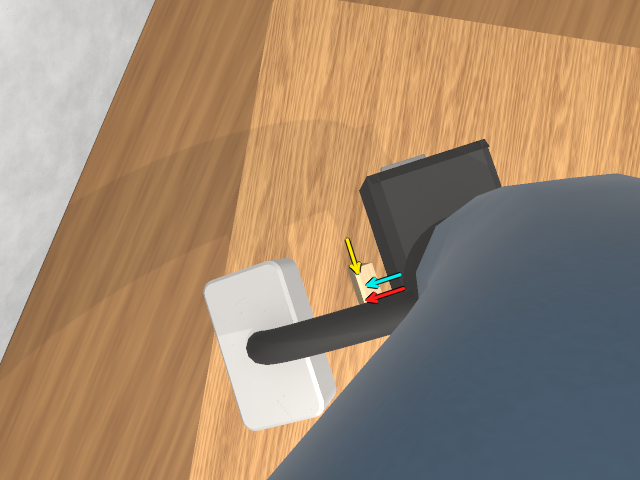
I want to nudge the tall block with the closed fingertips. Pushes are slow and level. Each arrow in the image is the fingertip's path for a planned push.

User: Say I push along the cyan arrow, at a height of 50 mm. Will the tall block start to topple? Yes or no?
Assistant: Yes

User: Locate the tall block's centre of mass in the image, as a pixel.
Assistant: (364, 284)
